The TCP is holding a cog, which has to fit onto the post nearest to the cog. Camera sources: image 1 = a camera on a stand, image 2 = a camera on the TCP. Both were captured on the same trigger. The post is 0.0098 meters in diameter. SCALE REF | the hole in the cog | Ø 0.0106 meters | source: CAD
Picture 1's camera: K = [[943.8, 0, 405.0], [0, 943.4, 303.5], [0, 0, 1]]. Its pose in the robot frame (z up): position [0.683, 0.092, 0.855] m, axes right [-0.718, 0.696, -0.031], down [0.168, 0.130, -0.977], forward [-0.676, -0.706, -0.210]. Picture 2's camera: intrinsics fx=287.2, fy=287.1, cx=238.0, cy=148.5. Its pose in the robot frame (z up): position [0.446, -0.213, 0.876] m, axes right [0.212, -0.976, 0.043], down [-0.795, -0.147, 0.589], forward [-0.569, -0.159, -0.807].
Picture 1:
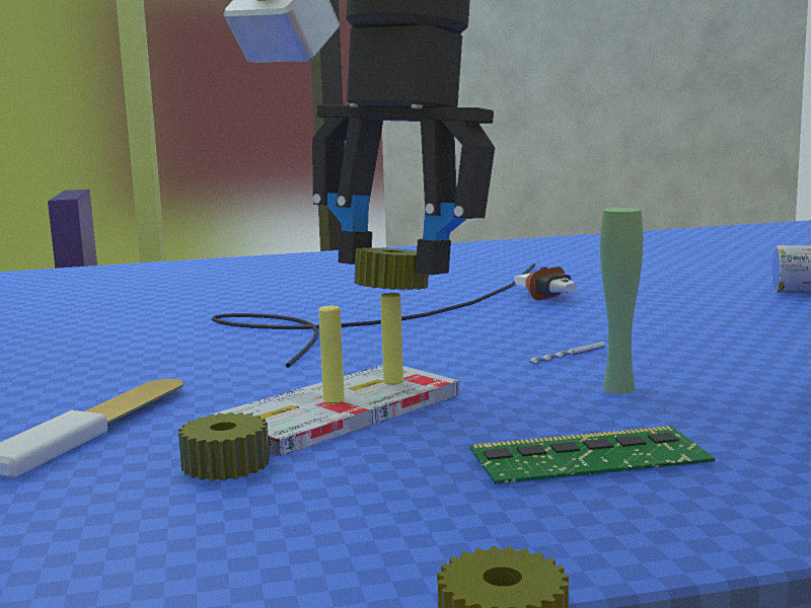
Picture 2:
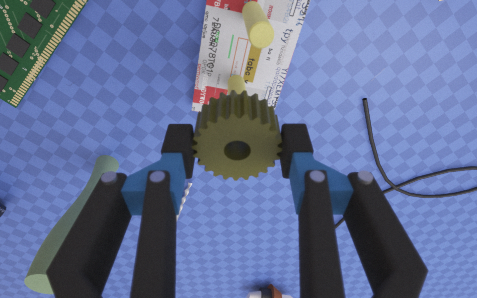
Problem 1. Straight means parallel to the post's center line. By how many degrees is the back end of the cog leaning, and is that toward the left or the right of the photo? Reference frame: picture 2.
3°, toward the left.
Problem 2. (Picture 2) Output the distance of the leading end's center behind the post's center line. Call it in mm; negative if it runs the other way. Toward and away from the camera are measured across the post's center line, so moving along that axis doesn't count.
-1.2
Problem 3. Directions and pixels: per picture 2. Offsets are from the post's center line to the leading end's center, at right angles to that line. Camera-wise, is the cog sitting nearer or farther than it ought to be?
nearer
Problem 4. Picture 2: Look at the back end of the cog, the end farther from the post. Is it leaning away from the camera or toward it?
Away
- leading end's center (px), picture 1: (391, 284)
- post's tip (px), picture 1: (390, 294)
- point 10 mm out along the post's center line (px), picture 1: (389, 273)
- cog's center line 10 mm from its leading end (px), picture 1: (392, 264)
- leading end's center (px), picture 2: (237, 125)
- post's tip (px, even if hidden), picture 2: (239, 122)
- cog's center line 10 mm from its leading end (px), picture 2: (237, 140)
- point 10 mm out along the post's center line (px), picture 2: (240, 134)
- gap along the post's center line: 4.8 mm
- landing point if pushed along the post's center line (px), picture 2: (236, 119)
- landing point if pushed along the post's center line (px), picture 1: (391, 294)
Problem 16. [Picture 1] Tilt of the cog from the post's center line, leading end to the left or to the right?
left
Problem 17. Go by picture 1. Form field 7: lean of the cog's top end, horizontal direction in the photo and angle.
Right, 5°
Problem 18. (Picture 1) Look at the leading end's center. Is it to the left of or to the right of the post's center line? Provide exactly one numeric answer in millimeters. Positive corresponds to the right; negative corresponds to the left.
0.4
